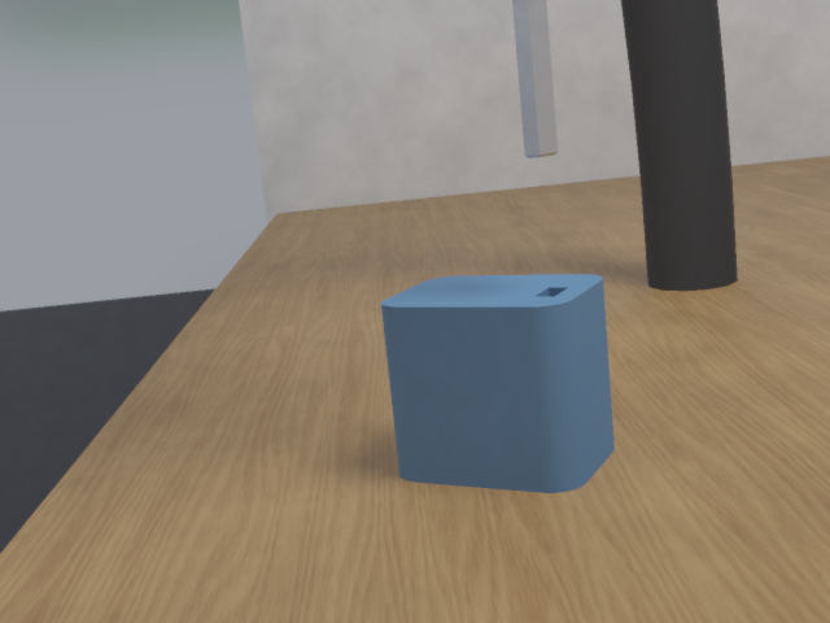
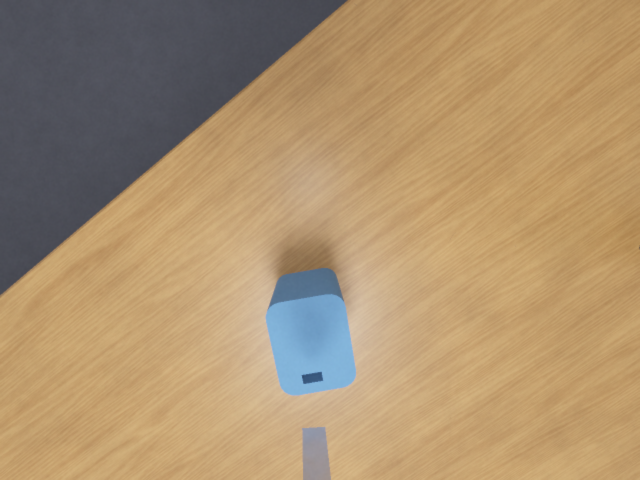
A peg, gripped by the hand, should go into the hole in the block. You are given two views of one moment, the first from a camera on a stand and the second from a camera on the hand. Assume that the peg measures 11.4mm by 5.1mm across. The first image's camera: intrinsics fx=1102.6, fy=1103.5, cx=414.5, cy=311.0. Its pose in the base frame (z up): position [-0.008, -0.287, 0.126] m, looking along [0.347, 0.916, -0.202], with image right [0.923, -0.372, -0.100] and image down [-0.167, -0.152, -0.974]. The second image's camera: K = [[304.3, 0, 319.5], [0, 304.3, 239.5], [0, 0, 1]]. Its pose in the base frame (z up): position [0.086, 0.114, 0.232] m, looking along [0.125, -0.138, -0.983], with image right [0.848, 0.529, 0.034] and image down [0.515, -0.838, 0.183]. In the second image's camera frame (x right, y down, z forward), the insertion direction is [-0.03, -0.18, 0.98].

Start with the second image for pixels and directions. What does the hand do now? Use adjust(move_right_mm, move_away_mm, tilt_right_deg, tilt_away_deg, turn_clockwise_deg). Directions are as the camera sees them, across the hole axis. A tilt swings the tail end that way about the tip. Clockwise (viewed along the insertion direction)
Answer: adjust(-0.2, 0.0, -2, 1, -9)
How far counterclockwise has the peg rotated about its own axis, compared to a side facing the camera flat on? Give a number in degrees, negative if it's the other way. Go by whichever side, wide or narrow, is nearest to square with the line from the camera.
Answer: -2
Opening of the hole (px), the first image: [551, 291]
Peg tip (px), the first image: [541, 156]
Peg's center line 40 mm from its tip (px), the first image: [531, 21]
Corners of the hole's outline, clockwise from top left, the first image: [534, 296], [548, 287], [568, 287], [554, 296]
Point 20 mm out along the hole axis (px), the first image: [546, 228]
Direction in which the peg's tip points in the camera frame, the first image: [0.10, 0.98, 0.16]
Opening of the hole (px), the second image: [312, 377]
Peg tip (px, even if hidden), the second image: [313, 430]
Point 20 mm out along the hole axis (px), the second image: [312, 400]
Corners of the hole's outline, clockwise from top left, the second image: [301, 375], [321, 371], [323, 380], [303, 384]
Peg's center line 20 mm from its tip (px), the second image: [315, 466]
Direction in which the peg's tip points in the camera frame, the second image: [-0.07, -0.16, 0.98]
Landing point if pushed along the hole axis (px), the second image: [312, 377]
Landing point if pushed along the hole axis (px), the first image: [552, 291]
